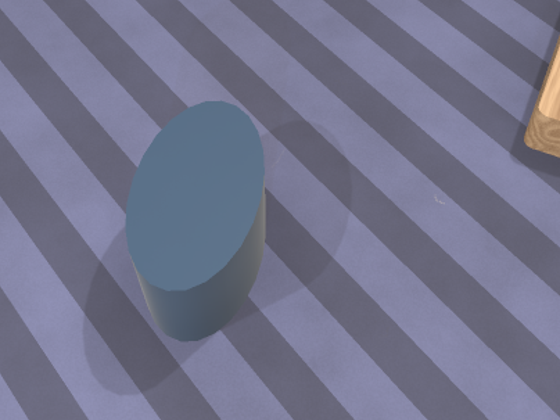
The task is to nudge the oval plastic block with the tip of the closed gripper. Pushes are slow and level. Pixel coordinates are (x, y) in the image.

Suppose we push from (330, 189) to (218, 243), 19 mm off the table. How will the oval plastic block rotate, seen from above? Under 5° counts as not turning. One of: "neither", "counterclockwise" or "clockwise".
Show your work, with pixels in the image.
In the image, it goes mostly left.
The center of mass is at (201, 220).
The push's line passes below the center of mass.
Pushing left, below the center of mass, turns it clockwise.
Answer: clockwise
